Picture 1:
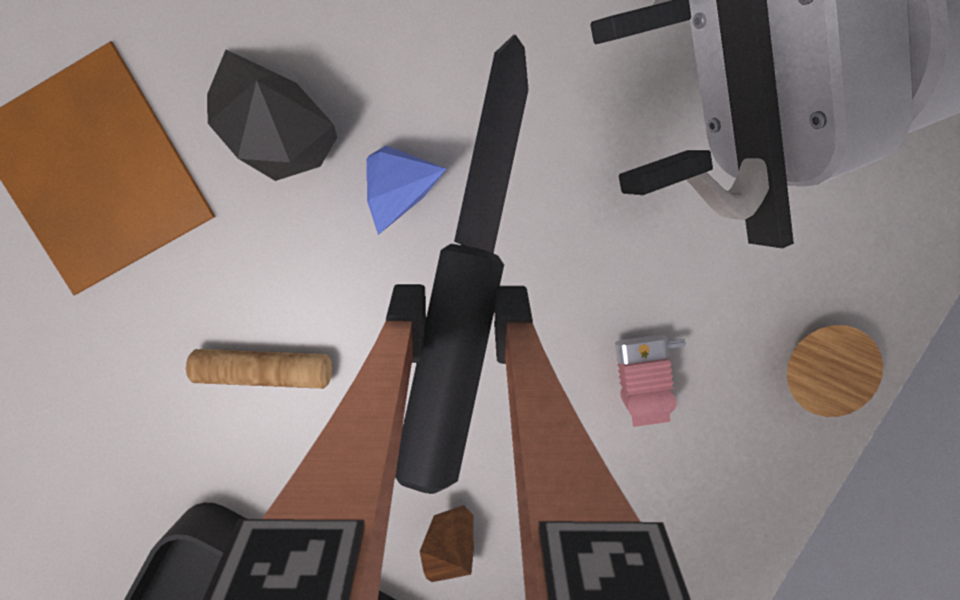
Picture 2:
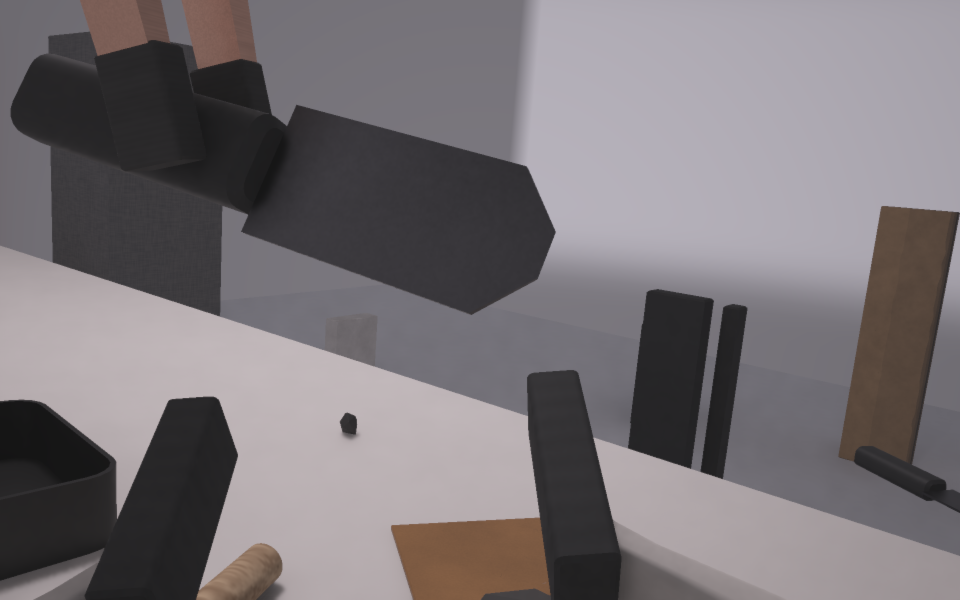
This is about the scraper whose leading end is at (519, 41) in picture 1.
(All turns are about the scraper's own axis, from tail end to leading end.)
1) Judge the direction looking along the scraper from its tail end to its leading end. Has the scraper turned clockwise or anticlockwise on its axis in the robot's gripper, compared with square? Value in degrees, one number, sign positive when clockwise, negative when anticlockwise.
-21.5

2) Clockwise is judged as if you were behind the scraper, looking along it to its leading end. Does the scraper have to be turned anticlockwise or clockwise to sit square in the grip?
clockwise

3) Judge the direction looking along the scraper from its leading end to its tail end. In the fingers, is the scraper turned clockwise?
yes
